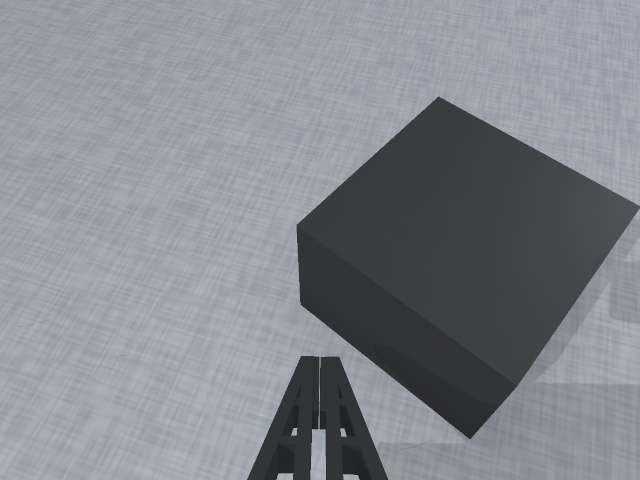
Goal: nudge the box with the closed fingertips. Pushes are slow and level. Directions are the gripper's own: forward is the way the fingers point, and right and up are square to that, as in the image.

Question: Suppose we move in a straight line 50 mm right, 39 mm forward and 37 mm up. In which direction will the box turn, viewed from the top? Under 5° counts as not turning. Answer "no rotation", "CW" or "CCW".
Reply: no rotation
